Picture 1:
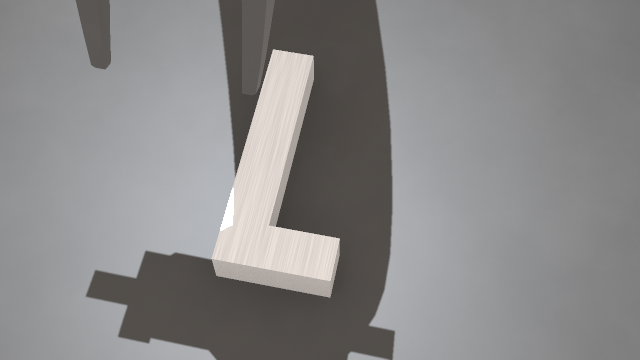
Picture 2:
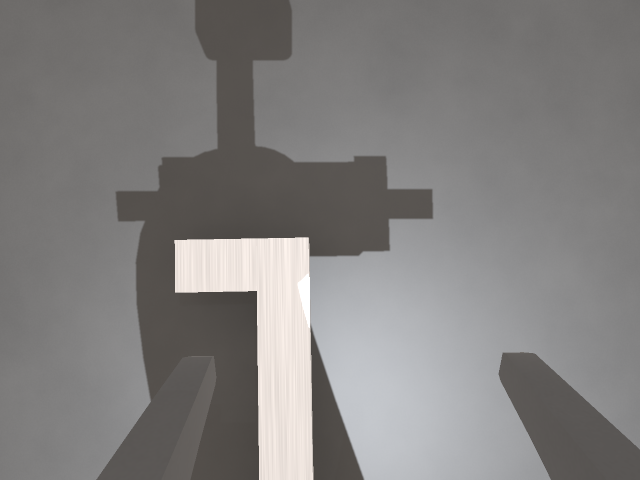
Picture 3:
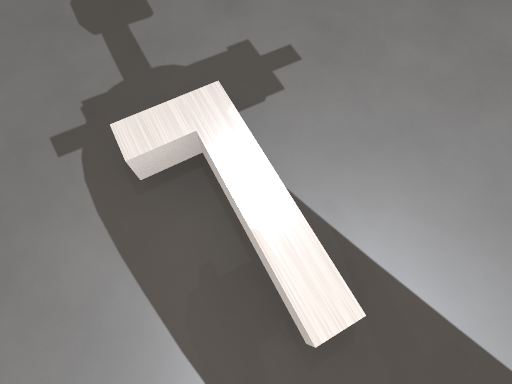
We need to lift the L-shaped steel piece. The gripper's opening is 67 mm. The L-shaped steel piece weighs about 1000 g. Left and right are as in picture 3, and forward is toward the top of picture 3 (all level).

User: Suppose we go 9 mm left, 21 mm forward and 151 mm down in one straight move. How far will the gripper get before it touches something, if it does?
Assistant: About 122 mm
